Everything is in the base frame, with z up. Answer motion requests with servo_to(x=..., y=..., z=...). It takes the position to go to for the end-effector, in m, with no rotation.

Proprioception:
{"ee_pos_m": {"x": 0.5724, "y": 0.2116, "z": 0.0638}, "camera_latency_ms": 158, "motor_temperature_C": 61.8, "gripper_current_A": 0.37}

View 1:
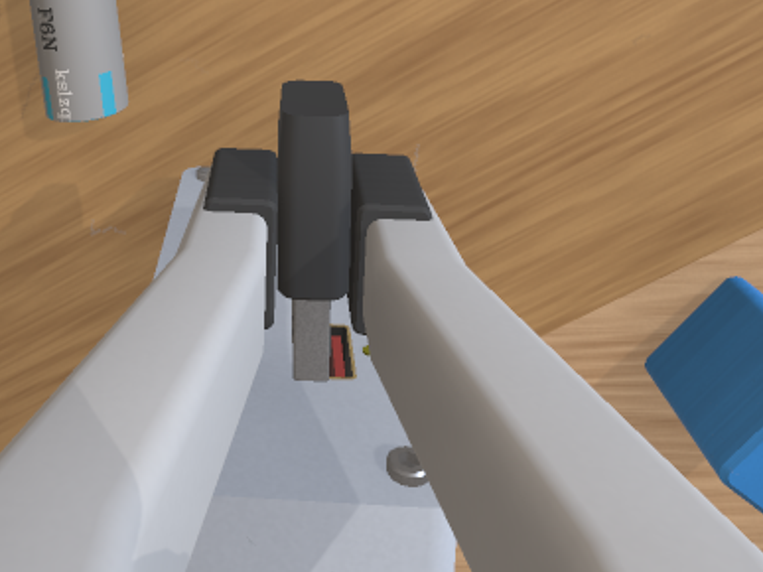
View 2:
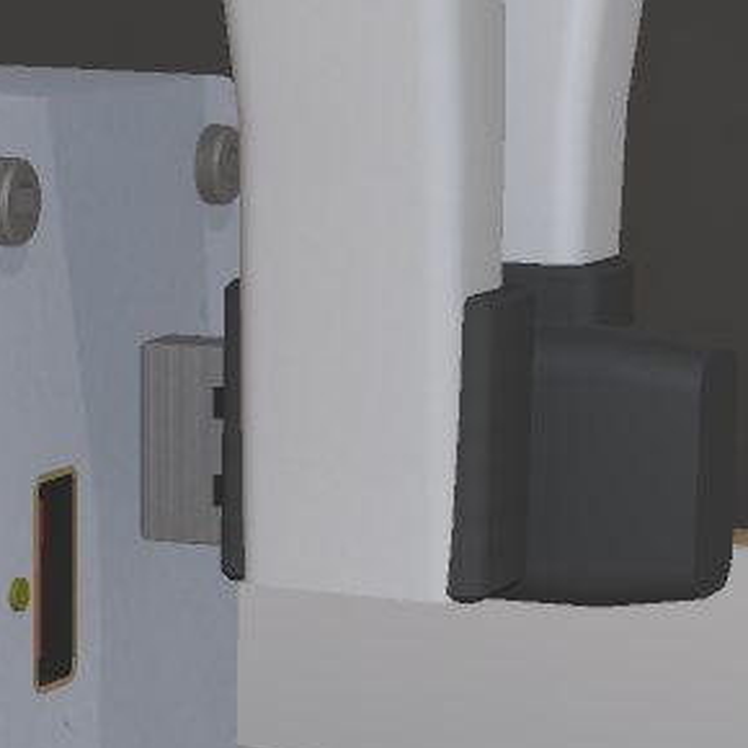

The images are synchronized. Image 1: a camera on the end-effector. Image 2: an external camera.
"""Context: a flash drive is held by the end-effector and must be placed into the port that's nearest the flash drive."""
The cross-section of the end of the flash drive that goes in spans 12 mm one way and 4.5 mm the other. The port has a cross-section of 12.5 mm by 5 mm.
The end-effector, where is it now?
{"x": 0.5724, "y": 0.2116, "z": 0.0638}

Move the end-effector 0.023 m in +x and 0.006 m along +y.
servo_to(x=0.5954, y=0.2176, z=0.0638)

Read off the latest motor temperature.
61.8 C
